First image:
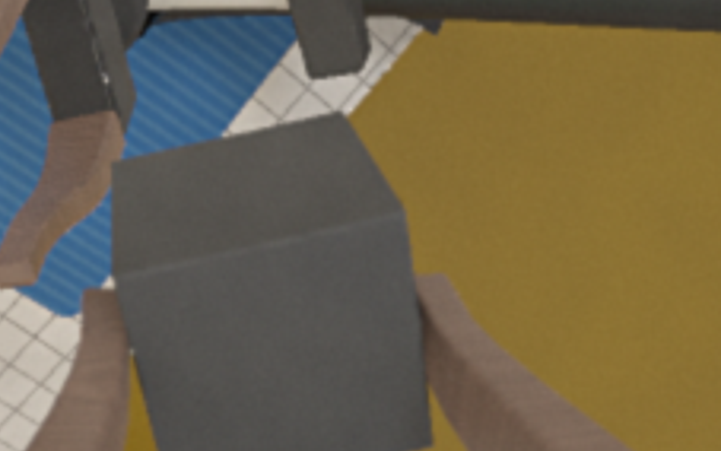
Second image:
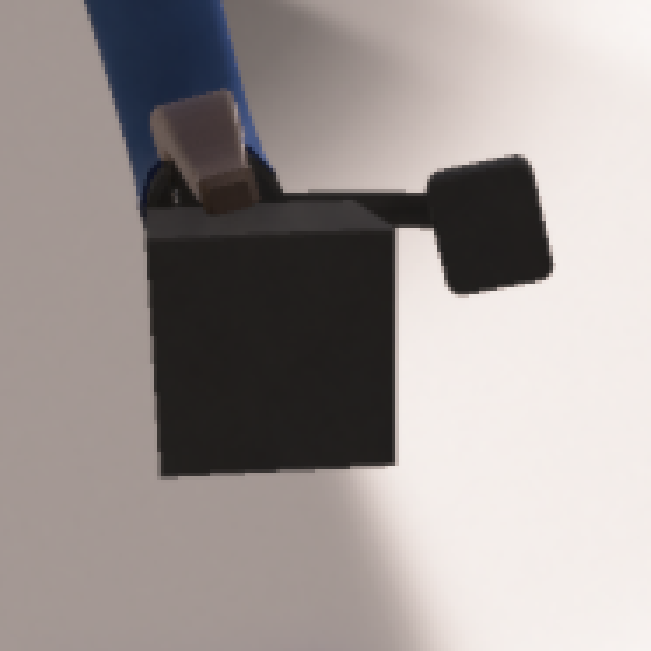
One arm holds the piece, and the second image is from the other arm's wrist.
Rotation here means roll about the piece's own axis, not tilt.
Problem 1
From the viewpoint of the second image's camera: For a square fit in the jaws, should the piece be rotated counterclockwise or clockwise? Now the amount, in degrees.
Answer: Counterclockwise, 11.8°

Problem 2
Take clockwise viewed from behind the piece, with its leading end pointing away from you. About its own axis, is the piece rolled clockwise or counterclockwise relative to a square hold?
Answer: Counterclockwise

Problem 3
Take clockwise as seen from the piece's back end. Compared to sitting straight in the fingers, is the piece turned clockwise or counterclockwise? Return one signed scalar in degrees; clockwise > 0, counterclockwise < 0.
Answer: -11.8
